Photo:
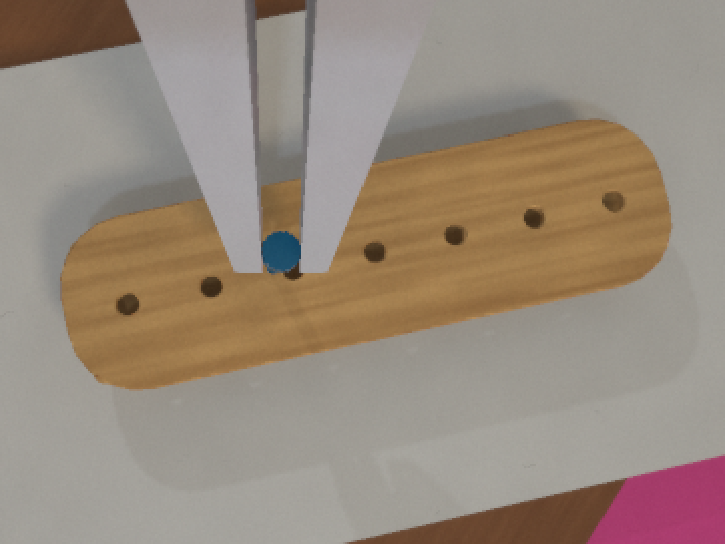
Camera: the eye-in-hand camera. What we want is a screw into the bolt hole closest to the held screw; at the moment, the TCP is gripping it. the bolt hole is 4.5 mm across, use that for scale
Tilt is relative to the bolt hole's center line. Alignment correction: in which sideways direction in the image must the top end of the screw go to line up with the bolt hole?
Left

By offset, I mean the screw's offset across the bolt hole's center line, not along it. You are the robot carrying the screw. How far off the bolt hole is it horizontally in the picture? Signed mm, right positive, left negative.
-4.0 mm

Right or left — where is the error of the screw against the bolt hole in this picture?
Left
